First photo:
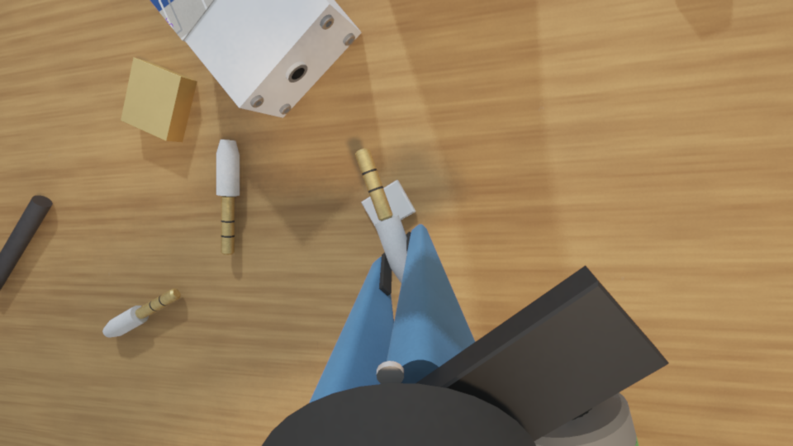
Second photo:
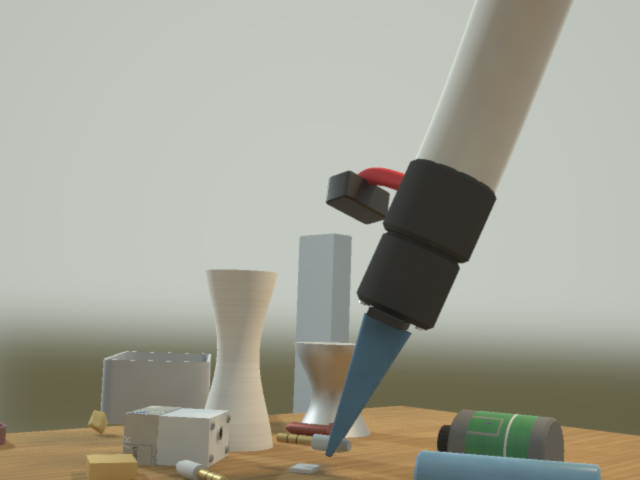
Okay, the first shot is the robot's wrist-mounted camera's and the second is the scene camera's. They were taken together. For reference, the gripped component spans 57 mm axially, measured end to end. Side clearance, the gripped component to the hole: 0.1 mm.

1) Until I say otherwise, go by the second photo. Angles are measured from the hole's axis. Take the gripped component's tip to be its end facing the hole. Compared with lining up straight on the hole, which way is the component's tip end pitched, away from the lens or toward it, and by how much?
Away from the lens, 20.3°
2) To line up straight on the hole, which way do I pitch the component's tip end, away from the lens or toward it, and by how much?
Toward the lens, 20.3°
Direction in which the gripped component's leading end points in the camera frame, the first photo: [-0.34, -0.94, -0.05]
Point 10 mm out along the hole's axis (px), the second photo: (234, 434)
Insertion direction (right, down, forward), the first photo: [-0.63, -0.77, 0.06]
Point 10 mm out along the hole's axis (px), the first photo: (313, 92)
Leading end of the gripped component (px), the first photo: (361, 150)
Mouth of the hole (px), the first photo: (298, 73)
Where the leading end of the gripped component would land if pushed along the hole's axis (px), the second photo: (220, 434)
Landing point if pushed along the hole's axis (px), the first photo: (298, 74)
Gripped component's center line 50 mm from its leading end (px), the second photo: (340, 445)
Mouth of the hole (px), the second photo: (220, 433)
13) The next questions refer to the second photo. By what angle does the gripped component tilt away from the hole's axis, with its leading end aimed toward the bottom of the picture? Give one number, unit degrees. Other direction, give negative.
-3.1
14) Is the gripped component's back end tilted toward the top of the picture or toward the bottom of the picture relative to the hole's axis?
Down
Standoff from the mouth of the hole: 41 mm
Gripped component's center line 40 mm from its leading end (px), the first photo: (394, 242)
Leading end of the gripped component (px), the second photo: (277, 437)
